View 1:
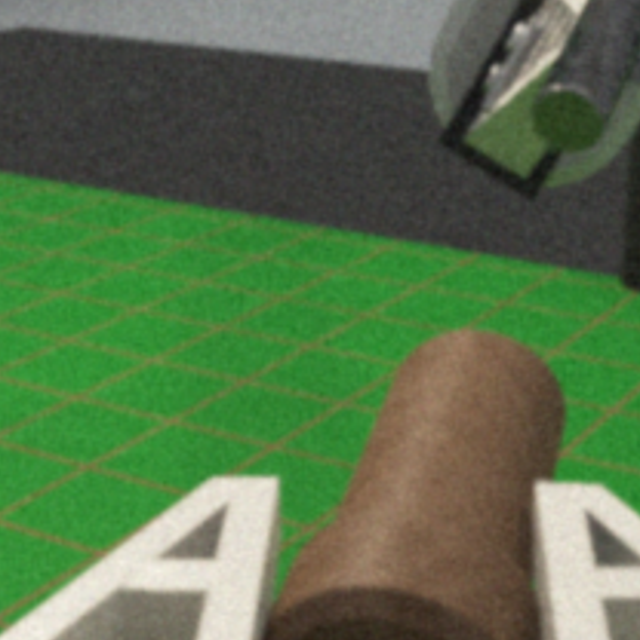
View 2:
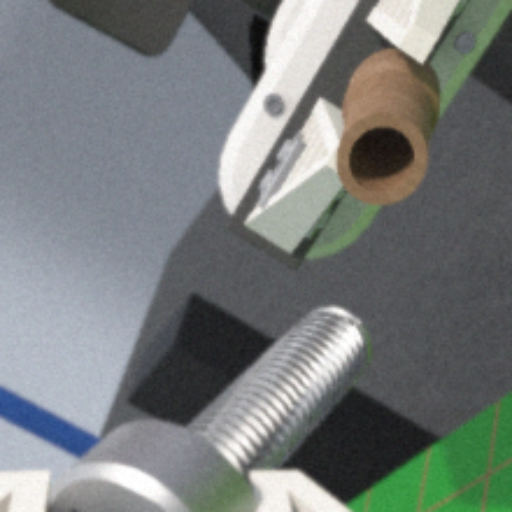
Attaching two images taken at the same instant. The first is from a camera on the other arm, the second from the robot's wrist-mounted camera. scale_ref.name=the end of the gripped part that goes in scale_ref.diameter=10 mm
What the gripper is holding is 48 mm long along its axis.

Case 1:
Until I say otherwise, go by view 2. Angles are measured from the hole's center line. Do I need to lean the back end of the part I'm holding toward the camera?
Yes.
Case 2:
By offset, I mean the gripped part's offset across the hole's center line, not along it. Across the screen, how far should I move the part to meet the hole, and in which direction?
1.4 mm to the right
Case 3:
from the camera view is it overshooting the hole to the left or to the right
to the left
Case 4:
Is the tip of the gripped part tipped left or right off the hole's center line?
right
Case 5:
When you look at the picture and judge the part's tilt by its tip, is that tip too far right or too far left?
The tip is too far right.
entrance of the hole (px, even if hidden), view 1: (477, 410)
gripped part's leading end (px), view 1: (566, 121)
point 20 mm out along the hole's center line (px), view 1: (509, 309)
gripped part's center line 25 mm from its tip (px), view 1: (617, 17)
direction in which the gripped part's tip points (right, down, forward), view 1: [-0.33, 0.75, -0.57]
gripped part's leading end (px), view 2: (335, 343)
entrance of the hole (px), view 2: (381, 160)
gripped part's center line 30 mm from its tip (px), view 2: (217, 464)
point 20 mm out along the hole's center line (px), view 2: (373, 201)
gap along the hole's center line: 71.2 mm
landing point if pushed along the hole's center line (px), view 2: (374, 156)
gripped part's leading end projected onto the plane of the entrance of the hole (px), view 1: (479, 395)
